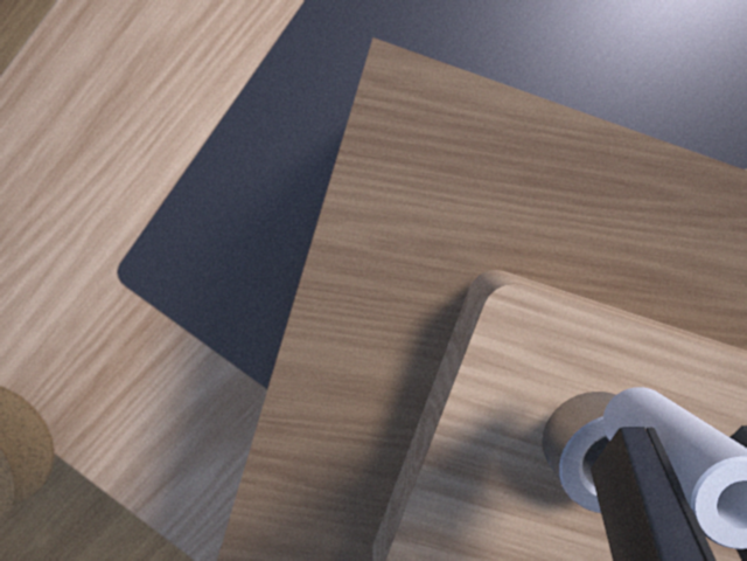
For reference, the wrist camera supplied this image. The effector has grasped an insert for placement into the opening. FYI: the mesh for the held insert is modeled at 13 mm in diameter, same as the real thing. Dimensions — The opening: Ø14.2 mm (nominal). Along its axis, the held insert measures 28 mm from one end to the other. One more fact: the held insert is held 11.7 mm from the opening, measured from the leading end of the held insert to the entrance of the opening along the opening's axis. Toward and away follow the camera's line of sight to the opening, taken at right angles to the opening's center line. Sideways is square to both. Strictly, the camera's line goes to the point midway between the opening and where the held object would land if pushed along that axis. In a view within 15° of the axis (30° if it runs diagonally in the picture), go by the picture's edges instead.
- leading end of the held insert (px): (637, 420)
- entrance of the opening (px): (616, 466)
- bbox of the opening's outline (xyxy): [584, 437, 647, 494]
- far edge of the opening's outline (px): (635, 486)
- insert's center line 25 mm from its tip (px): (726, 491)
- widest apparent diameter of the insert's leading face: 70 px
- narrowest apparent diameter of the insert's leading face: 64 px
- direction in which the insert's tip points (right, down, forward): [0.05, -0.10, 0.99]
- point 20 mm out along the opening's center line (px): (670, 530)
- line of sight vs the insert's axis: 33°
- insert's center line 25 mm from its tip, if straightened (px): (734, 508)
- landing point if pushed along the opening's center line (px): (608, 393)
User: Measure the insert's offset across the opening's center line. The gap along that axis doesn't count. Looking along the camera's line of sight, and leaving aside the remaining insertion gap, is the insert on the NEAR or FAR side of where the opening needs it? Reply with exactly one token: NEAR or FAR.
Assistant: NEAR
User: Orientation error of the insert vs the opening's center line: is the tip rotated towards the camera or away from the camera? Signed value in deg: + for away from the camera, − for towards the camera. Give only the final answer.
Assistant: 6
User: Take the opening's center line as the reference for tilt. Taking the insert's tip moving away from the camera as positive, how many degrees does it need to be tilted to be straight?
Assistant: -6°
